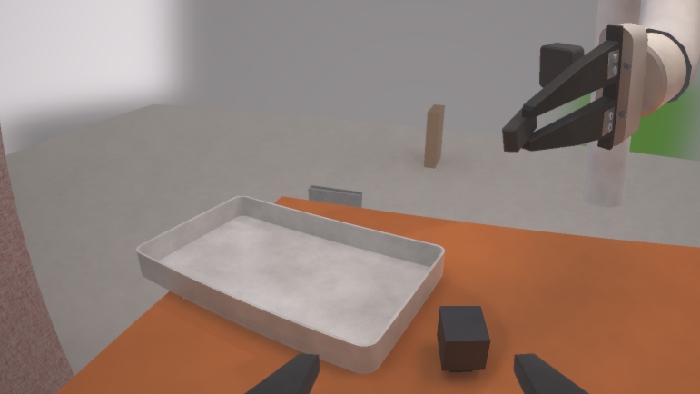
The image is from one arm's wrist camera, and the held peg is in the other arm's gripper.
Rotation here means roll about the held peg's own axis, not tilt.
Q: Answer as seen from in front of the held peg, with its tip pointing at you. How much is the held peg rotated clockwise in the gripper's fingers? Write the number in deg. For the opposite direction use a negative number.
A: -6
